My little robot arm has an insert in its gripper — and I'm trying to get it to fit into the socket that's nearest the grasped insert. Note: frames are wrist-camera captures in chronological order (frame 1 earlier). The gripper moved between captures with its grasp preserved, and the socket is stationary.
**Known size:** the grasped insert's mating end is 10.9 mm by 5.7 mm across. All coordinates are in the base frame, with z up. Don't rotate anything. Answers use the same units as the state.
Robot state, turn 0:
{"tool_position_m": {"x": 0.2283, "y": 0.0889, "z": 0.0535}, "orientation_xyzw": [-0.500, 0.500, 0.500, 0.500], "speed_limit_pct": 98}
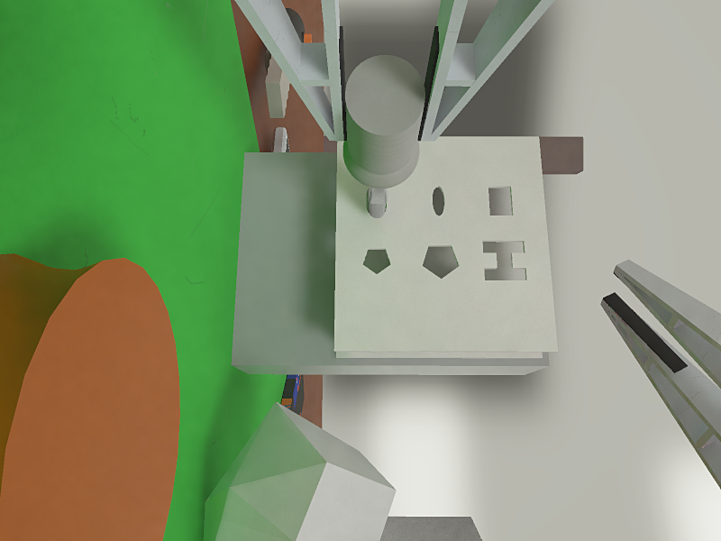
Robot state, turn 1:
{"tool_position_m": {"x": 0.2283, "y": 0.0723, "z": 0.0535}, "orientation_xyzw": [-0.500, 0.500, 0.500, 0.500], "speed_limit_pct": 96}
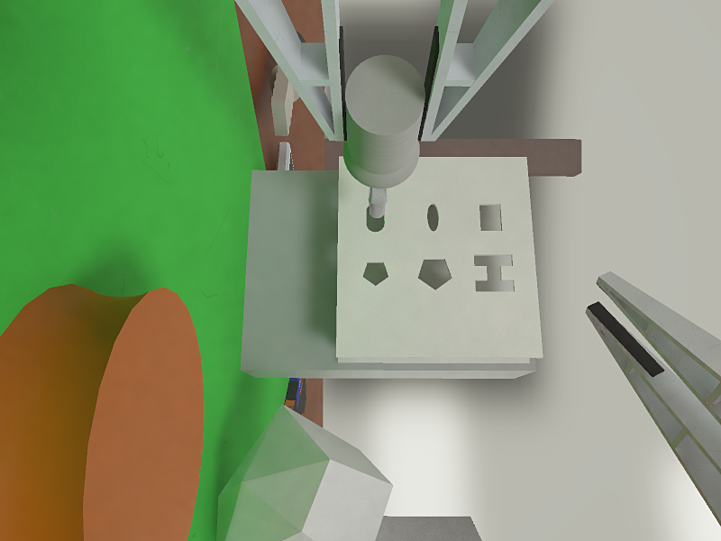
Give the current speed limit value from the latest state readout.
96%
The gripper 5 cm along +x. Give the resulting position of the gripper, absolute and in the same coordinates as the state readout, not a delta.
{"x": 0.2783, "y": 0.0723, "z": 0.0535}
